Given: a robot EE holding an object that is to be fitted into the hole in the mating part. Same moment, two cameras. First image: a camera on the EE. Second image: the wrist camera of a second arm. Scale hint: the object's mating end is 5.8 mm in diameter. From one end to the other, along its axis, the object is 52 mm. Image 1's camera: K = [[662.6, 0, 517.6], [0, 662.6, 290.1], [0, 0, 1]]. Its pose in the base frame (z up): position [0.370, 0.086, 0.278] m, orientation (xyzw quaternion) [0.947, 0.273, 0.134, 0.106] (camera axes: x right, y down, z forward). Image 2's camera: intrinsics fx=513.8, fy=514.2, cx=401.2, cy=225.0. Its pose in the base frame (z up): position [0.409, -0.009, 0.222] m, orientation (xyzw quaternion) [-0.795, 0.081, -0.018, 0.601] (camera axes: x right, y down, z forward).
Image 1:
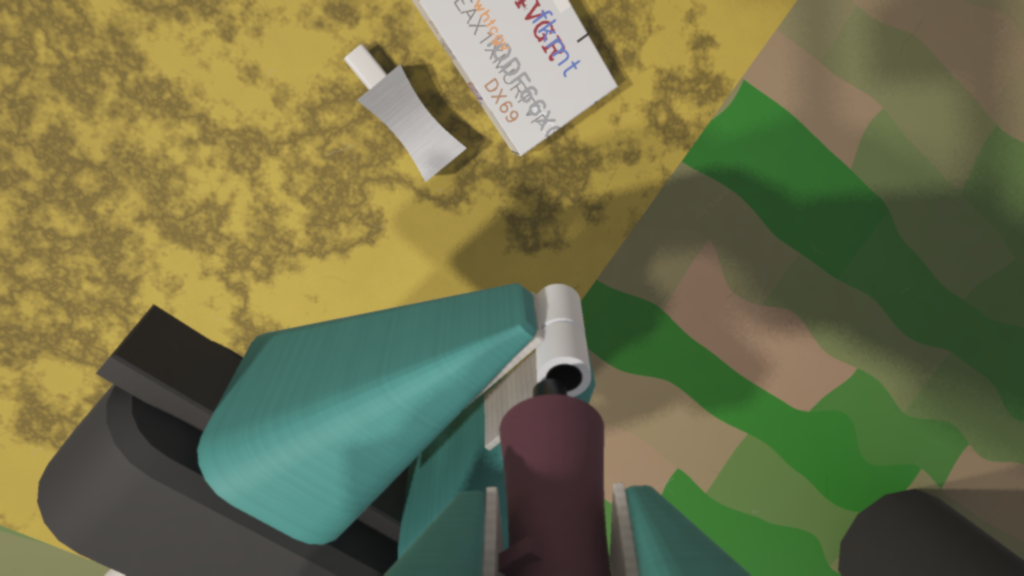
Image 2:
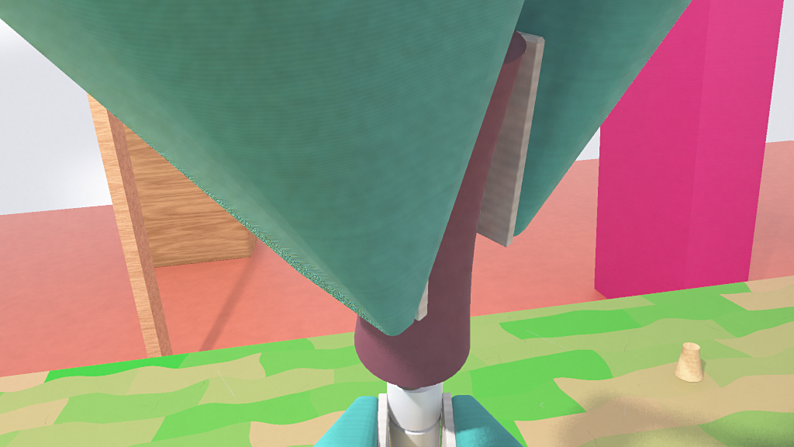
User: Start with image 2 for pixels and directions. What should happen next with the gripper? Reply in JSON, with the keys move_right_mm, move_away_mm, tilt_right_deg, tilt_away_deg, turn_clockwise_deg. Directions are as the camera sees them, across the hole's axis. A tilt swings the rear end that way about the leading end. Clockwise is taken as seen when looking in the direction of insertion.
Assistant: {"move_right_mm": 0.9, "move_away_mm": 2.6, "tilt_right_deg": -3, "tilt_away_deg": 3, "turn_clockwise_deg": 0}
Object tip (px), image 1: (549, 390)
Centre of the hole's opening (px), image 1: (564, 378)
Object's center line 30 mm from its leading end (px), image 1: (558, 552)
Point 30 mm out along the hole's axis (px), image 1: (577, 525)
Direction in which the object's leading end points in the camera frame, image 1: [0.00, -0.60, 0.80]
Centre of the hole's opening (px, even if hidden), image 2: (414, 368)
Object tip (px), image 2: (409, 374)
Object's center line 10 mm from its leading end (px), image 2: (412, 332)
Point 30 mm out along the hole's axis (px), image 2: (415, 215)
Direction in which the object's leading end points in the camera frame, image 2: [-0.04, 0.78, 0.62]
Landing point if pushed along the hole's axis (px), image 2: (409, 382)
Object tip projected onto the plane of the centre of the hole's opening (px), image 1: (549, 383)
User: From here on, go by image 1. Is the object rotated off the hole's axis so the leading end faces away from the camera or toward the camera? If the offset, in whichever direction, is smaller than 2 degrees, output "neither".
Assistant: Toward
